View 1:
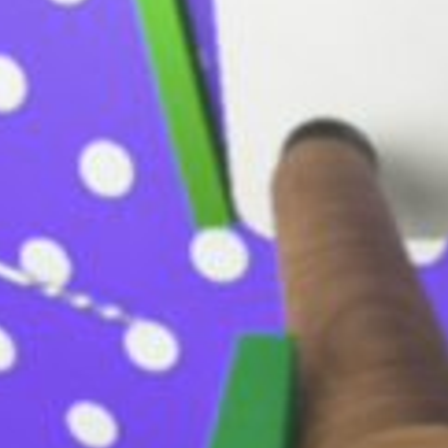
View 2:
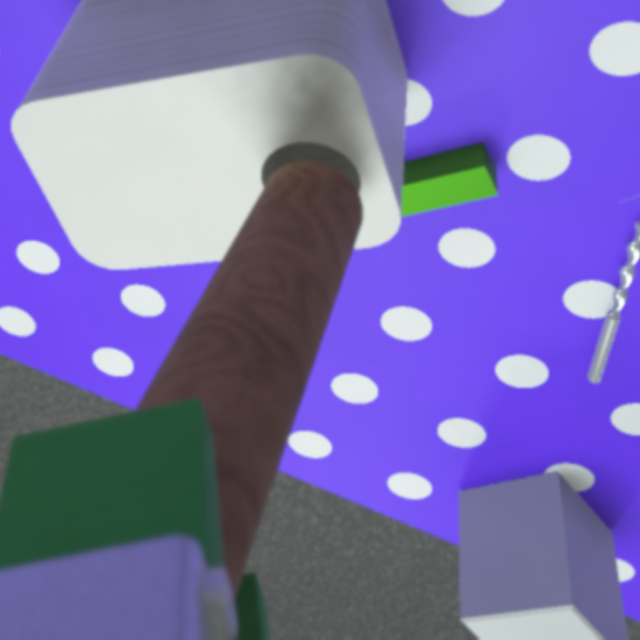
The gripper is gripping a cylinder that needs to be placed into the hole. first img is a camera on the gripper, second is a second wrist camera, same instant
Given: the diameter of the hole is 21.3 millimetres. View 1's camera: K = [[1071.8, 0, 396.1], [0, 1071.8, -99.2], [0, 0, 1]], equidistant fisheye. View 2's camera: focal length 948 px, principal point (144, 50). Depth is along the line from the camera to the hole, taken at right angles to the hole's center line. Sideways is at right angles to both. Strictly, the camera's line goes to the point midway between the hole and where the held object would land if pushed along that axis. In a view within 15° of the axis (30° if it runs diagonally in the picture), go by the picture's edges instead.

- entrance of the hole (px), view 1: (328, 166)
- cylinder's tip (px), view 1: (322, 189)
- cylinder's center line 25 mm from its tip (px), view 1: (334, 232)
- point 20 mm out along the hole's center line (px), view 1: (306, 200)
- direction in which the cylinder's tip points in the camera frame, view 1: [-0.15, -0.04, 0.99]
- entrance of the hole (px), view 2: (310, 180)
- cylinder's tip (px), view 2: (311, 207)
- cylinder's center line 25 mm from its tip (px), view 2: (283, 269)
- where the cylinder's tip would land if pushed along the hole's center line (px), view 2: (316, 177)
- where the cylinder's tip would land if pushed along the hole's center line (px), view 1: (332, 173)
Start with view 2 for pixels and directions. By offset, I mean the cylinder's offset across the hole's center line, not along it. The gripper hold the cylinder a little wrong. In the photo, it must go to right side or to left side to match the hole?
Left side
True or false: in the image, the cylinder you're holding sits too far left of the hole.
False
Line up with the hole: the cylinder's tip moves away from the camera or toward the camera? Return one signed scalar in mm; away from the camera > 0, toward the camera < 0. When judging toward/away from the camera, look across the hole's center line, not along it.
1.2
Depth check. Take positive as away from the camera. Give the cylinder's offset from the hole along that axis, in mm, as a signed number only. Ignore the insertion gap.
-1.2
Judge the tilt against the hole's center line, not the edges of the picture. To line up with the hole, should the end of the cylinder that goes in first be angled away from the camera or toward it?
toward
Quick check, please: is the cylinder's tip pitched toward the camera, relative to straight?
No
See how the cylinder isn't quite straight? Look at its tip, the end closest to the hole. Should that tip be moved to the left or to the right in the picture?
Left
